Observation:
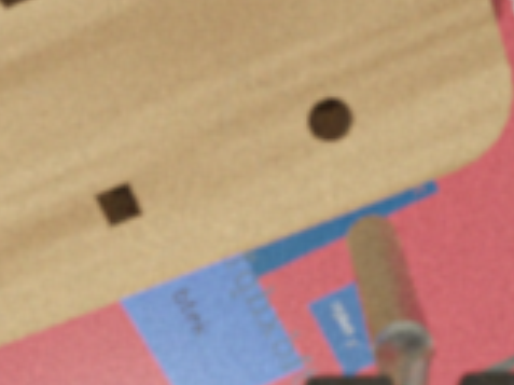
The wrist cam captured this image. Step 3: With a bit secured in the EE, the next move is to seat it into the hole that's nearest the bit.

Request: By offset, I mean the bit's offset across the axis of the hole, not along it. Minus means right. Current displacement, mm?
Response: -1 mm
